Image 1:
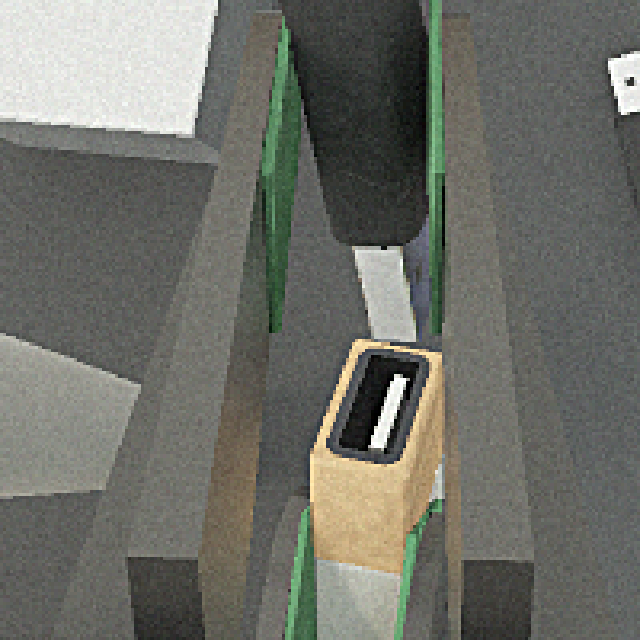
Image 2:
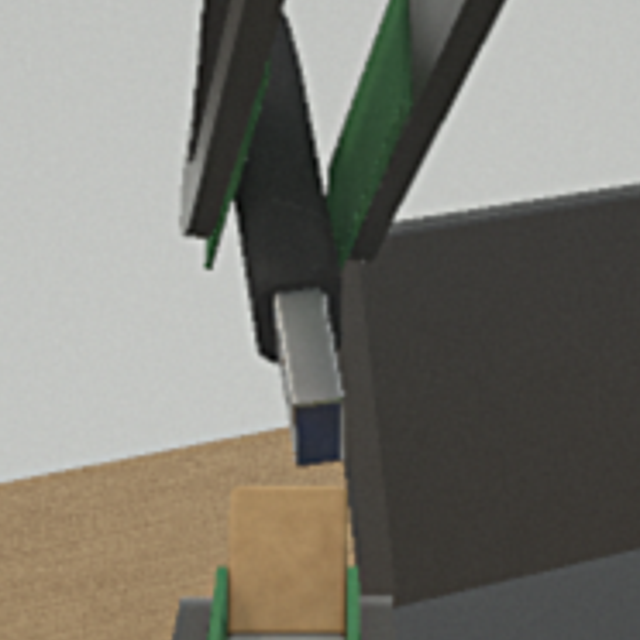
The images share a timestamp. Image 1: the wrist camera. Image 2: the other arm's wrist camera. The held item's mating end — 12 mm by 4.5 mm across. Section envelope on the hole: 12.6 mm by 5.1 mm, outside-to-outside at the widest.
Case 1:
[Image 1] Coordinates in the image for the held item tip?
[411, 298]

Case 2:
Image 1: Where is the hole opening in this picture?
[380, 403]

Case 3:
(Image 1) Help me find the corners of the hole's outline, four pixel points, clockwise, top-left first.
[371, 354], [420, 363], [390, 456], [336, 446]

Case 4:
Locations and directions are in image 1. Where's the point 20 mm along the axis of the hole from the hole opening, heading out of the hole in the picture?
[379, 239]

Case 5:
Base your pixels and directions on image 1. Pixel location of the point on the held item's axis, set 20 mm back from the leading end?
[377, 125]

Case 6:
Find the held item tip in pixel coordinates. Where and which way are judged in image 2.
[319, 435]

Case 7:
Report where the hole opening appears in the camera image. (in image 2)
[290, 532]

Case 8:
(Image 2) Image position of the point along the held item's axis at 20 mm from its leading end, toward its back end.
[287, 253]

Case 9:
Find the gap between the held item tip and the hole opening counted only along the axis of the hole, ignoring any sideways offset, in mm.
11.3

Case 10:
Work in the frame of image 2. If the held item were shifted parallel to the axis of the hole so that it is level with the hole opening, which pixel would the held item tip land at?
[318, 546]

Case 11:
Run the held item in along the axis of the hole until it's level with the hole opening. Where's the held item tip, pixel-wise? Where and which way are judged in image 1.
[410, 387]

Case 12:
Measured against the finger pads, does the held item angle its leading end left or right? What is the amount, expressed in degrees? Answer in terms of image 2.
9.1 degrees right

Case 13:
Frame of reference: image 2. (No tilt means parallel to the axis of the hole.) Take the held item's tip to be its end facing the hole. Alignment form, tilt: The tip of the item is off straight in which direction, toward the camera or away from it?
The tip is off straight by 2.0° away from the camera.

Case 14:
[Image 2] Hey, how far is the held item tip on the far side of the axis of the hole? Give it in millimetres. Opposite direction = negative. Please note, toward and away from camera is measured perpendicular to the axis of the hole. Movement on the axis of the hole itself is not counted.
+2.8

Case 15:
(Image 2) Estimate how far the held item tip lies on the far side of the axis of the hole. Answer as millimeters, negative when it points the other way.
+2.8

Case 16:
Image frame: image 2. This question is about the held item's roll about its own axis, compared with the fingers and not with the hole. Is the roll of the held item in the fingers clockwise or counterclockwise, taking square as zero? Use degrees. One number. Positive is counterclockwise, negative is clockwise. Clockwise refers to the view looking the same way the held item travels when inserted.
-14.1

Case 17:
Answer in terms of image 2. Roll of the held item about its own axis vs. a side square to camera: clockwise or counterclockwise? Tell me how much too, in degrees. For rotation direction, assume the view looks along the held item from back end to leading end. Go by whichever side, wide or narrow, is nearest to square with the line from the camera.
3.8 degrees counterclockwise

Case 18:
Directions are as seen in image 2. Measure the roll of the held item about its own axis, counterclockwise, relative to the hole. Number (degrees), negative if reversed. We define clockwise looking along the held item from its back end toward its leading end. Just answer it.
-0.6

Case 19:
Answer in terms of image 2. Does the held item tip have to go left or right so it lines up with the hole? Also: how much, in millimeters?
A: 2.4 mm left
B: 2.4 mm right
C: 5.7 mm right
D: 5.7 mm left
A

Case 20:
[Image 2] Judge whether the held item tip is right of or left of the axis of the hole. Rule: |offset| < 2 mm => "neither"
Right

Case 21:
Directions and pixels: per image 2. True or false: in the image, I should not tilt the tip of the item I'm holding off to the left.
False

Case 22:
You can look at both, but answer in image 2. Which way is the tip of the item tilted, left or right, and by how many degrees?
Right, 8.8 degrees
